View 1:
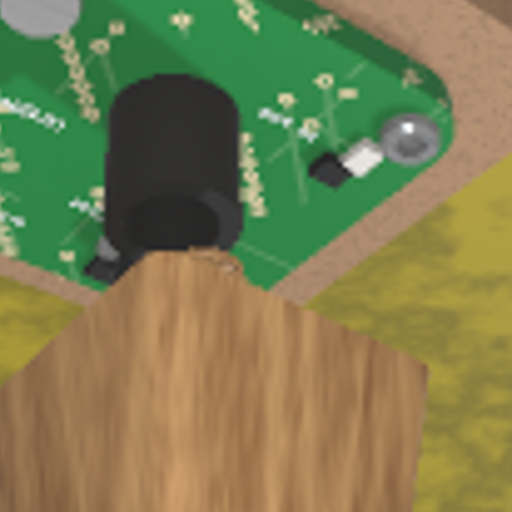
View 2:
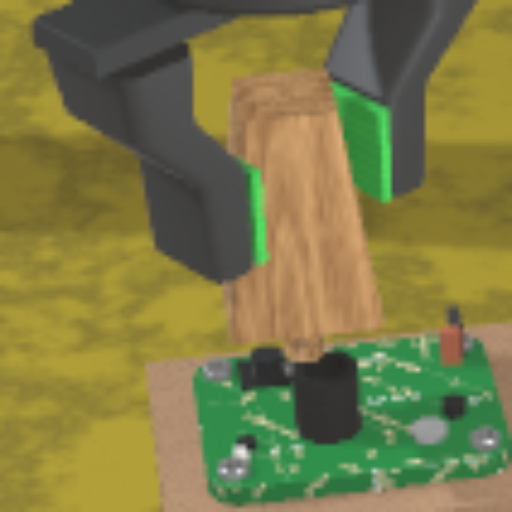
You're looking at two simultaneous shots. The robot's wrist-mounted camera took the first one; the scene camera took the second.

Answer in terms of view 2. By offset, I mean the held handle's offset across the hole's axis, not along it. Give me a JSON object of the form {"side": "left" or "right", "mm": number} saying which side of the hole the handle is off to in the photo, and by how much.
{"side": "left", "mm": 4}
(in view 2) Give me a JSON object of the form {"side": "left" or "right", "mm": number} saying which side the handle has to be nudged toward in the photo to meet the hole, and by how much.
{"side": "right", "mm": 4}
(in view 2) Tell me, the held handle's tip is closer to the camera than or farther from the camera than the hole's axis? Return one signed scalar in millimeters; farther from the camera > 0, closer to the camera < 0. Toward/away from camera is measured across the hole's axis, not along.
0
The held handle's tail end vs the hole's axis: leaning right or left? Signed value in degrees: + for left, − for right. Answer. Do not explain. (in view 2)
0
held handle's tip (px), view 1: (204, 270)
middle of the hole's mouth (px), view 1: (172, 226)
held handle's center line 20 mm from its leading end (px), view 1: (203, 447)
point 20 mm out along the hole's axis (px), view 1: (168, 398)
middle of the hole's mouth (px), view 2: (324, 367)
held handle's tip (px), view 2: (305, 353)
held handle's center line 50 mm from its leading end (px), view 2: (287, 138)
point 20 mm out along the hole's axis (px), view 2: (318, 284)
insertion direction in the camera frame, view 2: [-0.01, 0.83, 0.56]
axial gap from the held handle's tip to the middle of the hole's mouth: 4 mm
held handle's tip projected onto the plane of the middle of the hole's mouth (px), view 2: (306, 369)
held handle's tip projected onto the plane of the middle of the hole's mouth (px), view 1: (204, 239)
